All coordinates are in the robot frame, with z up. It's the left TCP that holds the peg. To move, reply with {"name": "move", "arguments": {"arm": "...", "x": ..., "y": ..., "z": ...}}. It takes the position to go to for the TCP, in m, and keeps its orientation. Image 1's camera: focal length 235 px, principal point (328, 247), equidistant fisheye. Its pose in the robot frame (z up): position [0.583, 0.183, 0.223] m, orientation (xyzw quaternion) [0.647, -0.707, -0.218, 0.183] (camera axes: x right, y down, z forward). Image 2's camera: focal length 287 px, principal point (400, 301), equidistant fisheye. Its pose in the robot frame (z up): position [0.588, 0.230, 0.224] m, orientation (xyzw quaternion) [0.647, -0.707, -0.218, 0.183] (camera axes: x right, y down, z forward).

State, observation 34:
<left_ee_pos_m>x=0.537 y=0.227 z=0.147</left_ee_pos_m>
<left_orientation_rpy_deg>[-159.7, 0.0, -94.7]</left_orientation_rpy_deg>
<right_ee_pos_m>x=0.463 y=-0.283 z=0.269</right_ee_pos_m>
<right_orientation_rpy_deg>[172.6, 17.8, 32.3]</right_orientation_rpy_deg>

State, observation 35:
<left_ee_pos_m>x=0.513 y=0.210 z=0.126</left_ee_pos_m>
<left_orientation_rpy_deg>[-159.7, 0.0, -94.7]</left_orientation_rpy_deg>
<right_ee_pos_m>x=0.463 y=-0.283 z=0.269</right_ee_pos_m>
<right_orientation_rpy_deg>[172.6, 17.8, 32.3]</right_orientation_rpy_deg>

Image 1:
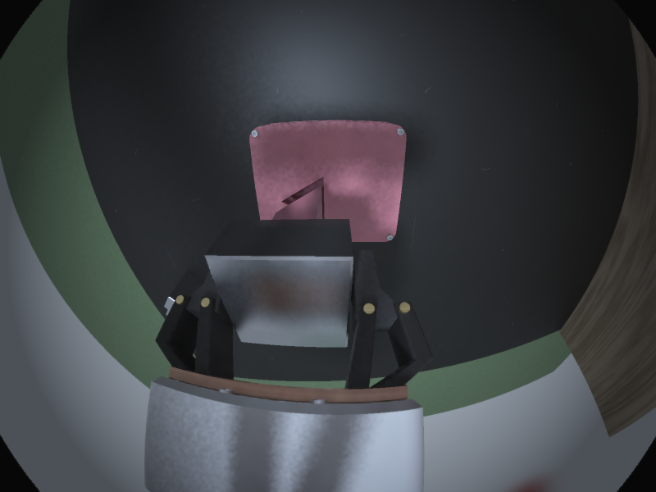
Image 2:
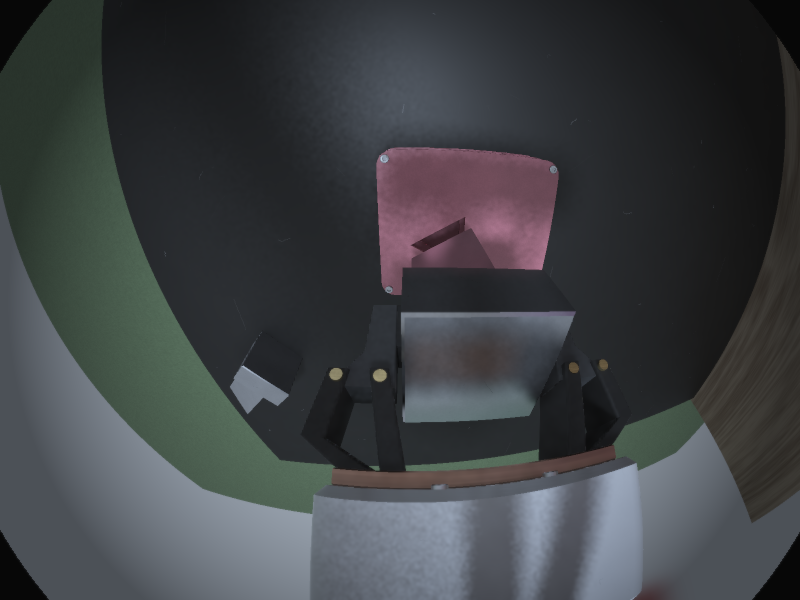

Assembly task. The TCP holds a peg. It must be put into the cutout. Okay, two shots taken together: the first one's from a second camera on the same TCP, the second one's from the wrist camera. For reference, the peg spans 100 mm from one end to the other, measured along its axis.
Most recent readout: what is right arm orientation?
[172.6, 17.8, 32.3]

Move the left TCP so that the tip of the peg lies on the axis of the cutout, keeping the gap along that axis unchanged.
{"name": "move", "arguments": {"arm": "left", "x": 0.513, "y": 0.210, "z": 0.126}}

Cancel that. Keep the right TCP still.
{"name": "move", "arguments": {"arm": "right", "x": 0.463, "y": -0.283, "z": 0.269}}

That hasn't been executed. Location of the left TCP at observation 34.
x=0.537 y=0.227 z=0.147
